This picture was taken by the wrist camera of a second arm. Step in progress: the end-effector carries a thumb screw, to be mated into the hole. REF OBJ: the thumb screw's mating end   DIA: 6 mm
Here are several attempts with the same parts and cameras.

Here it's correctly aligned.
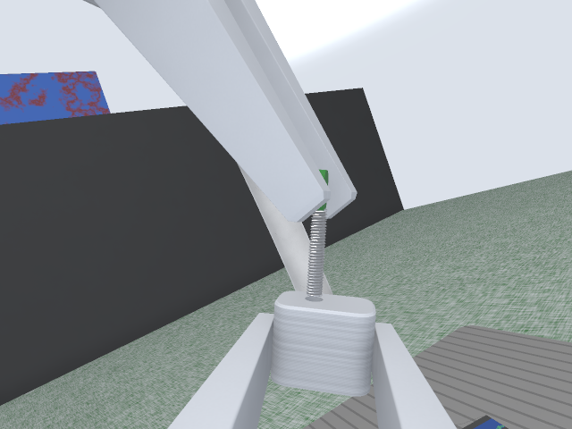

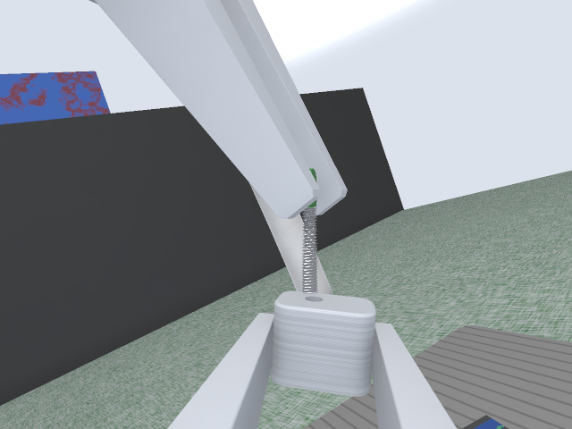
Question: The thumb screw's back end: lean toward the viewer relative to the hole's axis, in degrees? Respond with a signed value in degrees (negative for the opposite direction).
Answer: -6
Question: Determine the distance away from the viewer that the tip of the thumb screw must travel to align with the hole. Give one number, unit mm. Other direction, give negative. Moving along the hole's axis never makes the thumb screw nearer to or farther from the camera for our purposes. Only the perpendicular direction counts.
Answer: -1
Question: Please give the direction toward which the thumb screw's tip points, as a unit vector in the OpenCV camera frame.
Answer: [0.00, 1.00, -0.03]
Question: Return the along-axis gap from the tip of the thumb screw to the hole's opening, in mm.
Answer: 2

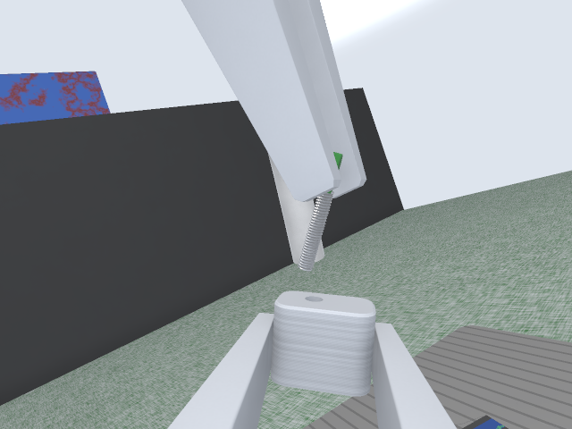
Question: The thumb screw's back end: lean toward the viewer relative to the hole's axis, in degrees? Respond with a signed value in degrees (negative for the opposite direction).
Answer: 9
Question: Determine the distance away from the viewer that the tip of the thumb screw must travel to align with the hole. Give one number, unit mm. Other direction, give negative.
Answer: -8
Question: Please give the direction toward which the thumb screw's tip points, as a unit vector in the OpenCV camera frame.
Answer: [-0.24, 0.94, 0.24]
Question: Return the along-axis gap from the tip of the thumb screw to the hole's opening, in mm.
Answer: 9

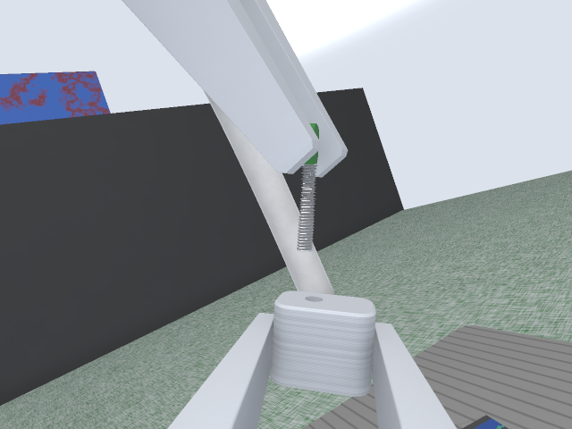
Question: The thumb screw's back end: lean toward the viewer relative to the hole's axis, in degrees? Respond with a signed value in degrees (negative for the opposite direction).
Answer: 0
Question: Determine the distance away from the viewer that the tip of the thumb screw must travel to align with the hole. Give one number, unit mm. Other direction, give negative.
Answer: -1
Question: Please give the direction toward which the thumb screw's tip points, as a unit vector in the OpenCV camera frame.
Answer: [-0.06, 0.99, 0.08]
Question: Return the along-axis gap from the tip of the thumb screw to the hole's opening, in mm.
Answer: 18

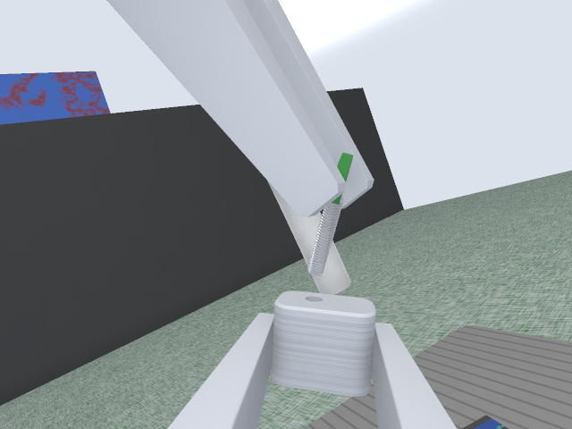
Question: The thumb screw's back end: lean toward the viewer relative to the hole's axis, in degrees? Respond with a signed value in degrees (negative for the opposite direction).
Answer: 24
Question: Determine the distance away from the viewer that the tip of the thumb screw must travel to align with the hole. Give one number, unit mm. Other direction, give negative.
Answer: -3
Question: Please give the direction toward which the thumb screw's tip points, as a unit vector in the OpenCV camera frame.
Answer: [-0.18, 0.86, 0.48]
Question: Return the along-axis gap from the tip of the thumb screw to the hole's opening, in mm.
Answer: 10

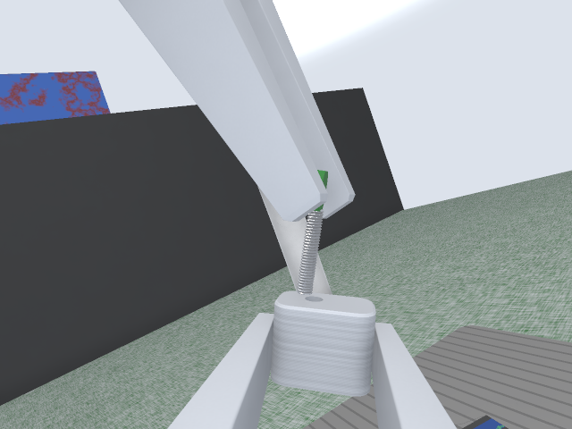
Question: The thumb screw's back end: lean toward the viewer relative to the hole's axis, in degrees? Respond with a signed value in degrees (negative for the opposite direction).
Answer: 3
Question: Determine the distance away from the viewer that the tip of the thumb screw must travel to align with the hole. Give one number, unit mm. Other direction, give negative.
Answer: -2
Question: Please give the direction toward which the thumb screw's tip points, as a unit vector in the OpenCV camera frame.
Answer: [-0.13, 0.98, 0.14]
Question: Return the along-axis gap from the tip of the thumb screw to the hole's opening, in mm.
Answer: 2

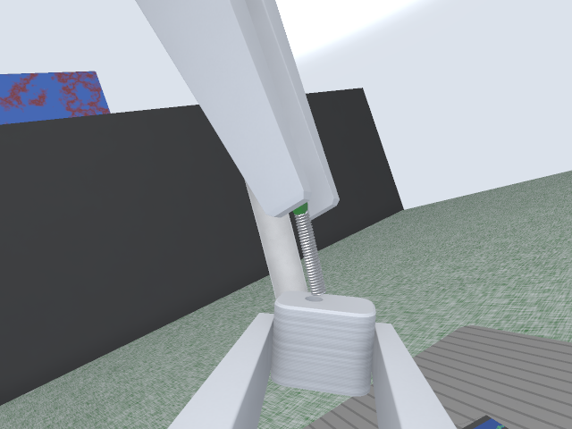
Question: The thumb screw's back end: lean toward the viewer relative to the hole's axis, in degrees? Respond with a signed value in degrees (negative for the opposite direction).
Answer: 3
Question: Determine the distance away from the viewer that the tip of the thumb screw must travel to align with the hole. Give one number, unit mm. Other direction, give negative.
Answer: -5
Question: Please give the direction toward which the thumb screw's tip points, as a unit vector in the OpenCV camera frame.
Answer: [0.21, 0.97, 0.09]
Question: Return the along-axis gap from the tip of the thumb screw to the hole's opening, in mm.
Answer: 1

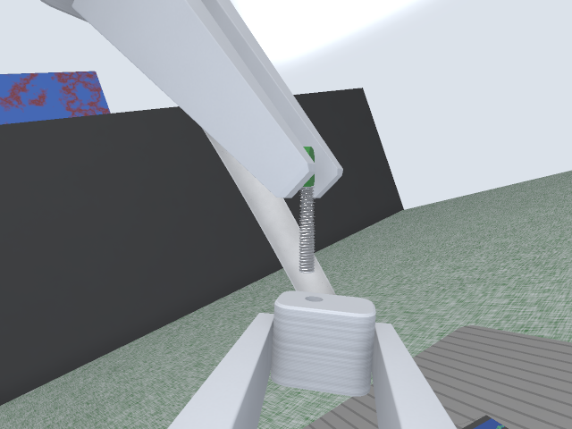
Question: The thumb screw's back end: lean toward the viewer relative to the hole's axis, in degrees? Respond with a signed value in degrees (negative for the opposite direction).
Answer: -2
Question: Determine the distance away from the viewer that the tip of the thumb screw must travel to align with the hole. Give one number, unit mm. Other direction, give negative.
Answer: -2
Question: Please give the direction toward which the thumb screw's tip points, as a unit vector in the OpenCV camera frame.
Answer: [0.00, 1.00, 0.04]
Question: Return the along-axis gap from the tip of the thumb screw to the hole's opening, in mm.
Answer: 10
